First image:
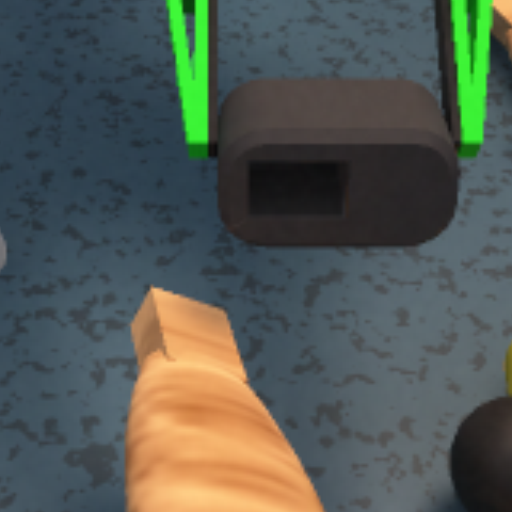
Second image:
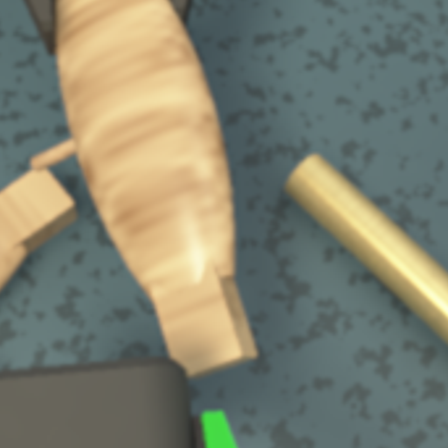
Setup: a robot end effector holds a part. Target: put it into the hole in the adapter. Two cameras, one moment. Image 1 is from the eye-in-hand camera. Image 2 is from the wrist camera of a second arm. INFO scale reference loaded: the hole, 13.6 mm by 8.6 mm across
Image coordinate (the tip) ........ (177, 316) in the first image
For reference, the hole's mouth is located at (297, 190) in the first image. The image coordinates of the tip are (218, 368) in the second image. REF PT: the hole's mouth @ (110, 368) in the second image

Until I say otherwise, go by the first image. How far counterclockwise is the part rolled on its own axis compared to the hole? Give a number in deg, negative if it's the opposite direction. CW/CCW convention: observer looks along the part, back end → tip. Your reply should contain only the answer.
-27
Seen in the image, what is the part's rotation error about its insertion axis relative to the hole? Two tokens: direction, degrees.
clockwise 27
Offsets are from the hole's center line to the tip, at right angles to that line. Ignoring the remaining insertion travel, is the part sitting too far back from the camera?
Yes.
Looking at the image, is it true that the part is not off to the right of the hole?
Yes
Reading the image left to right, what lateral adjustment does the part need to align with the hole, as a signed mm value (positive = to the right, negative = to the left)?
+17.3 mm
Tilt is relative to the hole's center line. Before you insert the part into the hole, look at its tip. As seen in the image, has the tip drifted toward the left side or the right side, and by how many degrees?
The left side, 11 degrees
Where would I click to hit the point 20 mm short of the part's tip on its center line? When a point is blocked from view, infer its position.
(201, 405)
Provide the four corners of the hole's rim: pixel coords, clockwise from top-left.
(248, 162), (347, 162), (345, 216), (247, 216)
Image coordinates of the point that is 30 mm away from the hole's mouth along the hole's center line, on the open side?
(311, 317)
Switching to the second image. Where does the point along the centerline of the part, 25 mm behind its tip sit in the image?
(174, 227)
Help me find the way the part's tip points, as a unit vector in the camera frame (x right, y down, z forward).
[0.27, 0.92, -0.30]
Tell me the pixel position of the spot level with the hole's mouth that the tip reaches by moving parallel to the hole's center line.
(218, 376)
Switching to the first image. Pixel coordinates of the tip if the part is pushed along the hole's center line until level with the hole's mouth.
(177, 310)
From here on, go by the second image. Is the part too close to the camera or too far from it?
Too far
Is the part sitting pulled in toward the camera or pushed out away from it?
Pushed out away from the camera, 20.3 mm.
